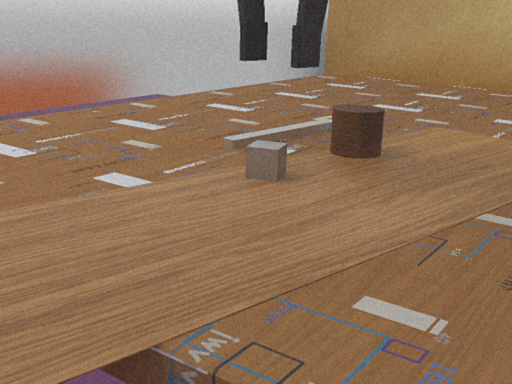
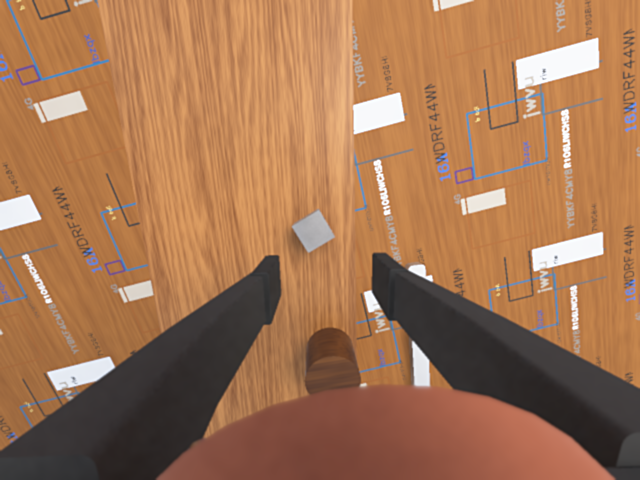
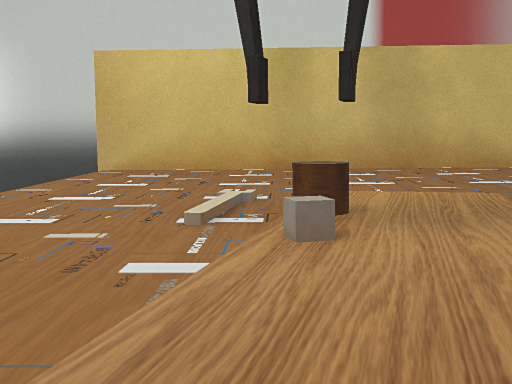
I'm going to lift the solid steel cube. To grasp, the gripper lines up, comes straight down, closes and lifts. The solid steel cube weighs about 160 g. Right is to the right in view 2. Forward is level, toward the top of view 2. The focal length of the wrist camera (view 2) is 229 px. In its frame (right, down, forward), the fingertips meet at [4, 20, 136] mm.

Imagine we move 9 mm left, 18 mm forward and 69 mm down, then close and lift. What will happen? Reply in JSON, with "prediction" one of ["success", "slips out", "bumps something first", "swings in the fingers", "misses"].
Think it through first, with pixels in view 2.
Open fingertips: [281, 228] and [343, 227]
Their height above the table: 24 mm
Way in: clear.
The fingers overlap it by 4 mm from their tips.
Width at the pads: 36 mm
Once gripped, the pads press on it head-on.
Weight: about 160 g
Center of mass: [313, 229], 2 mm horizontally from the middle of where it's gripped
The pads can hold that.
Answer: {"prediction": "success"}
